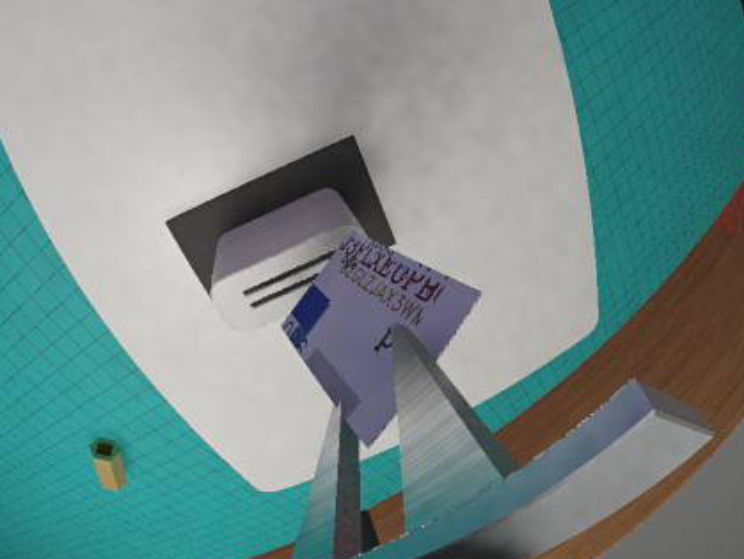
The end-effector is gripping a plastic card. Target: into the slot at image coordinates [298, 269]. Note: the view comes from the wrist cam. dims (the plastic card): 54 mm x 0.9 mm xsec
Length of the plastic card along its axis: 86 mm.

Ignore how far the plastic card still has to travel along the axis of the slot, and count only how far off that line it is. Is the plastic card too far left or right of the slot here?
right
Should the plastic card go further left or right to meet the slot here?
left
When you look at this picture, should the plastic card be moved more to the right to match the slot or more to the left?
left
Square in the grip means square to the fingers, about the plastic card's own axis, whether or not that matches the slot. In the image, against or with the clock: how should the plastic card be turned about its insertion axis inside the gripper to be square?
against the clock
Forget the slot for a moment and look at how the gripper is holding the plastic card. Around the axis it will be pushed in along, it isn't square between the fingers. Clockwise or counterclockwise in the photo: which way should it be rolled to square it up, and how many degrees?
counterclockwise, 14 degrees
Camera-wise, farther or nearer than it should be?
Farther
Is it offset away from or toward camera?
Away
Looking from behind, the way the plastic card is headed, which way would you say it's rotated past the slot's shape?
Counterclockwise.
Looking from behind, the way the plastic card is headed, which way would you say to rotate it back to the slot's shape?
Clockwise.
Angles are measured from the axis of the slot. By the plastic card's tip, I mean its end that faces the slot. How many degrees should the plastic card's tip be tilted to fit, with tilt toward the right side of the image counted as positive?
13°
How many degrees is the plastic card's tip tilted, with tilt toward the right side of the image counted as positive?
-13°
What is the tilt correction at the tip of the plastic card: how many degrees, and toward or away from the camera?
6° toward the camera
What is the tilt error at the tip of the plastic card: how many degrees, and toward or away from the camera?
6° away from the camera
